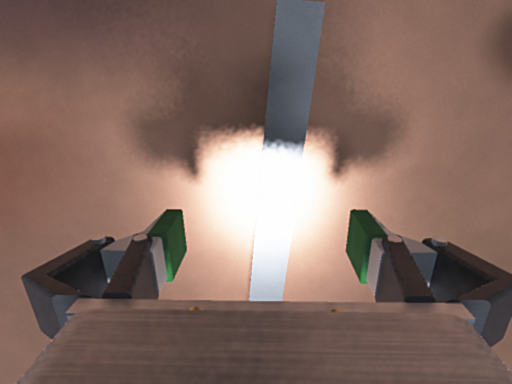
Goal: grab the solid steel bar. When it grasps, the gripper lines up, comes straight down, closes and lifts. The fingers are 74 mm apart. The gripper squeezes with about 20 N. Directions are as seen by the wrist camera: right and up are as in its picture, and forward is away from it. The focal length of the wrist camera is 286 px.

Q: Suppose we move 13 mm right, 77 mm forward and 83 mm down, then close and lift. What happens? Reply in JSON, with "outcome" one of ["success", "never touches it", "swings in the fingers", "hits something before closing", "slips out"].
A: {"outcome": "swings in the fingers"}
